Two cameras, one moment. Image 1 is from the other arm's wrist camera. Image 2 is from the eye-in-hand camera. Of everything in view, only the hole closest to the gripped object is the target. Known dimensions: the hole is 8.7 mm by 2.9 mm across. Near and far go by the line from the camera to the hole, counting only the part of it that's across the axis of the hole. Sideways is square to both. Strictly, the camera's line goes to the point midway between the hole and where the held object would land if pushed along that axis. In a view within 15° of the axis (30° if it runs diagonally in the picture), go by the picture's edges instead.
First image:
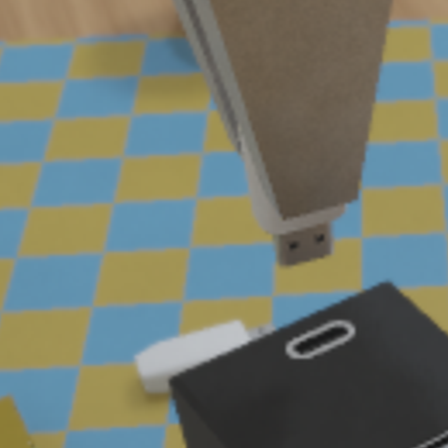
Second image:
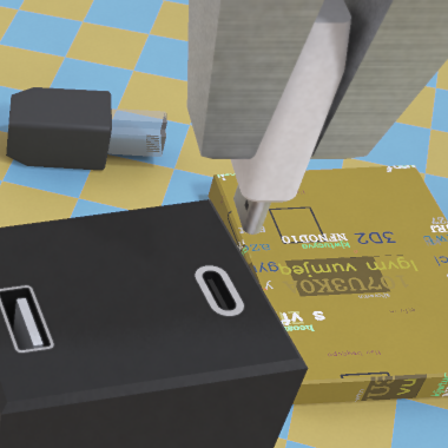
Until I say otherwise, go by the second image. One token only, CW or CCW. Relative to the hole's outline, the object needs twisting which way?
CCW
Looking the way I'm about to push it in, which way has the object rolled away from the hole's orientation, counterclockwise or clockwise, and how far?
Clockwise, 10°.
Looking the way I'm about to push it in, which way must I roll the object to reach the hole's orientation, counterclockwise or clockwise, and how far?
Counterclockwise, 10°.
